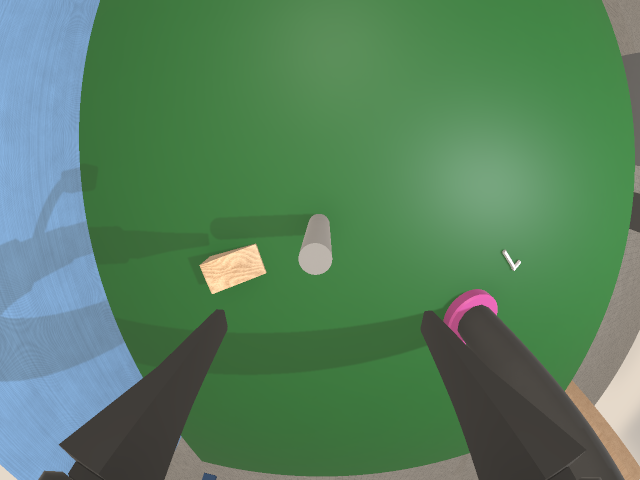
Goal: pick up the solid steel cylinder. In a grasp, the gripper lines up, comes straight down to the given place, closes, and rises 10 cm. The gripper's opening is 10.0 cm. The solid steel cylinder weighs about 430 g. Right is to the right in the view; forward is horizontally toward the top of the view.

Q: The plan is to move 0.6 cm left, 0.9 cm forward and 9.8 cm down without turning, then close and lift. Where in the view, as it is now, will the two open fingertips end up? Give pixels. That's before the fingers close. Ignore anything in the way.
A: (258, 245) and (376, 246)

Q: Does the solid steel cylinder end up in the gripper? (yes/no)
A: yes

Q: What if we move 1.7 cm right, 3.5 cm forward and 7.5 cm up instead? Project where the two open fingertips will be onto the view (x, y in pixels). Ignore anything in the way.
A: (153, 379) and (582, 348)

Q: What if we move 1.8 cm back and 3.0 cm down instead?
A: (246, 316) and (402, 317)
